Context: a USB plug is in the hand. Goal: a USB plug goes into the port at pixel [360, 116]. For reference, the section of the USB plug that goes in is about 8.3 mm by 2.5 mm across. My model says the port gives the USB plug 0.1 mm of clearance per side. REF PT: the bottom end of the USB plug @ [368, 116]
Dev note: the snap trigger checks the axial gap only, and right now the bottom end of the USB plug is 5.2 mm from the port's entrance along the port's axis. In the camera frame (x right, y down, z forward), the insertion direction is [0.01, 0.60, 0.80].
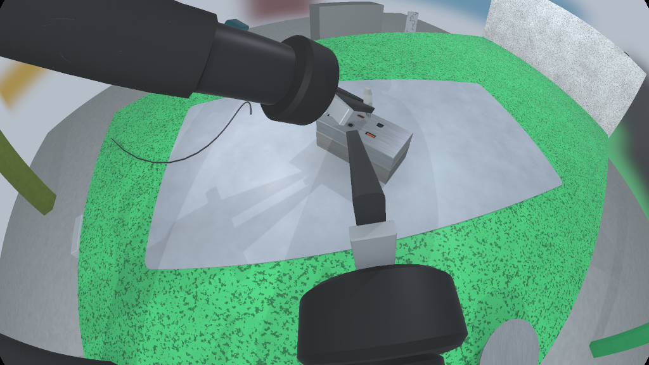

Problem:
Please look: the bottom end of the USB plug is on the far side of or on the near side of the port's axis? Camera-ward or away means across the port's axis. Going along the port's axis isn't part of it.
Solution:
Near side
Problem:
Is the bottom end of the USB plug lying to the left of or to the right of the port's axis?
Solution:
Right
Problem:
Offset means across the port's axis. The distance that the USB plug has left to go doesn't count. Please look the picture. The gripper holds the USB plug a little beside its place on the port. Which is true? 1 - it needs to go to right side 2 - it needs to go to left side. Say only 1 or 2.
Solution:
2
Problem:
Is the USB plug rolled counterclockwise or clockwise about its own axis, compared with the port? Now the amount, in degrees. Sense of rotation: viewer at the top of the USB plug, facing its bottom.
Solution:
Unclear from this view: probably between 50.0 deg clockwise and 11.0 deg counterclockwise. A closer look or another angle would help.
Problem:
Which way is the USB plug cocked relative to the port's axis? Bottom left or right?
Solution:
Right
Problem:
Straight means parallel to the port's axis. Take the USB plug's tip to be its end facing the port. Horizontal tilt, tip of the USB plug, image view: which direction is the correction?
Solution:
Left
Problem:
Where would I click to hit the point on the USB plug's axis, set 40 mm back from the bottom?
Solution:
[367, 88]
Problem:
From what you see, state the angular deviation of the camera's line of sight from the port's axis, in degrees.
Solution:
53.9 deg
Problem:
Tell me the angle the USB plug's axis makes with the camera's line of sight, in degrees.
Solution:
54.4 deg
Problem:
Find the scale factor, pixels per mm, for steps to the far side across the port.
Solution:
0.5
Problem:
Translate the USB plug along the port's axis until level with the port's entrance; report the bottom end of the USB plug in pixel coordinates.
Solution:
[367, 119]
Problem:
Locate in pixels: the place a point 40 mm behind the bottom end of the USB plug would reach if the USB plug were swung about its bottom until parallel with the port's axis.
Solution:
[372, 88]
